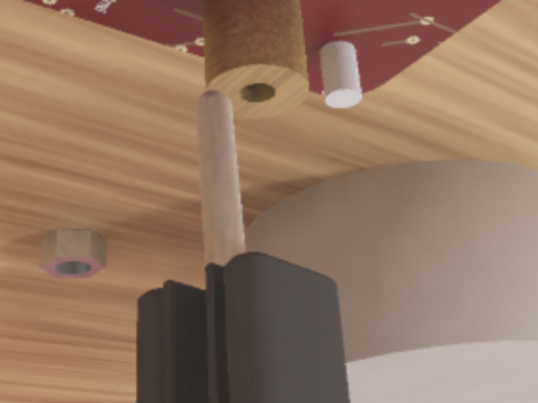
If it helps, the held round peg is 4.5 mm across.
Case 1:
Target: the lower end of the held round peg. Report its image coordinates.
(212, 92)
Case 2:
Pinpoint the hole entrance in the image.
(257, 92)
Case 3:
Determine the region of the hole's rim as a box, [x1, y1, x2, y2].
[239, 83, 276, 102]
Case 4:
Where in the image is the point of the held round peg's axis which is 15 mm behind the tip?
(220, 200)
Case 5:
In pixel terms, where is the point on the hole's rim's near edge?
(257, 83)
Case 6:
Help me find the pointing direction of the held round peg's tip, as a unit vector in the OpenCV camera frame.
[-0.14, -0.81, 0.57]
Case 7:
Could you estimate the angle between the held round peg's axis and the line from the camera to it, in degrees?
57
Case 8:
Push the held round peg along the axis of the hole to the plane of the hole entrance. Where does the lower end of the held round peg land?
(211, 74)
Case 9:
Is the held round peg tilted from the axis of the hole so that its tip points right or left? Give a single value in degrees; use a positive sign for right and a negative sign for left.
-2
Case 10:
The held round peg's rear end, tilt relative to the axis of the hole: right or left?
right
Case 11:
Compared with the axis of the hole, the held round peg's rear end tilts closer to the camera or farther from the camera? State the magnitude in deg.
2 degrees closer
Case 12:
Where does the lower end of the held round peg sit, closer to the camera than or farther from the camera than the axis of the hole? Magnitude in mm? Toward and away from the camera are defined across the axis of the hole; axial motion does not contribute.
5.1 mm closer
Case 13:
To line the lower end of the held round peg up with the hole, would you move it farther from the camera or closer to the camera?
farther
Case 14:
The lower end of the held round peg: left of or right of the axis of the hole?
left
